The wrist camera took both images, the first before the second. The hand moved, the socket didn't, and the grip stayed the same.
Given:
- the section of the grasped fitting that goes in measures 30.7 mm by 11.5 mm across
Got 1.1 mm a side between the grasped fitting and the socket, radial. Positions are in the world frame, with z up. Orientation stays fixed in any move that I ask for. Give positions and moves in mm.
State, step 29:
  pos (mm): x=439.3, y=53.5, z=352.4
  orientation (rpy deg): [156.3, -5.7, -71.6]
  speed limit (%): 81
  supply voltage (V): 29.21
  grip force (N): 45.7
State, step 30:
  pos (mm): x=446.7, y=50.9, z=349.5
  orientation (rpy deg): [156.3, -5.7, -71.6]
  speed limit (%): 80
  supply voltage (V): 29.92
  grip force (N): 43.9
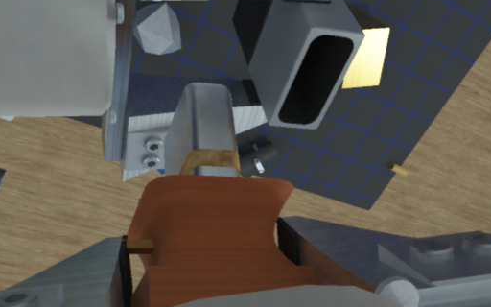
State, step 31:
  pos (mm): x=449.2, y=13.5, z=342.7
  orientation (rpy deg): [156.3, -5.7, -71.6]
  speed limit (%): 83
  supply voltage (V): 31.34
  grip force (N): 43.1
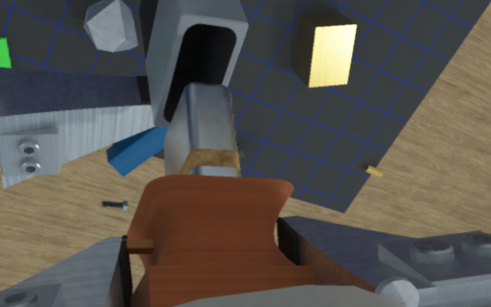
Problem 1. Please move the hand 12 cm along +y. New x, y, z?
x=449.2, y=133.5, z=342.7
